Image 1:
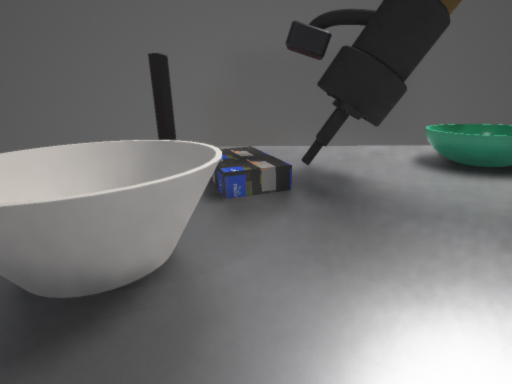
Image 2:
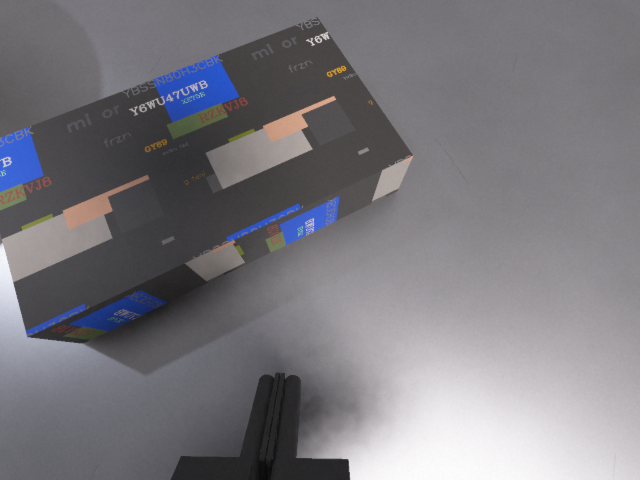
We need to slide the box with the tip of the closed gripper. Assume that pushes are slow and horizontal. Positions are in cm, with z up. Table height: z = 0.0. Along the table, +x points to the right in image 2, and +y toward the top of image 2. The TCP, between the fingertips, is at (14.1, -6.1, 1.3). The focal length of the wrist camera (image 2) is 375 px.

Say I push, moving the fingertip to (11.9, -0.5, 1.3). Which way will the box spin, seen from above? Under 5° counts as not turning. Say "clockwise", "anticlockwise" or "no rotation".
no rotation
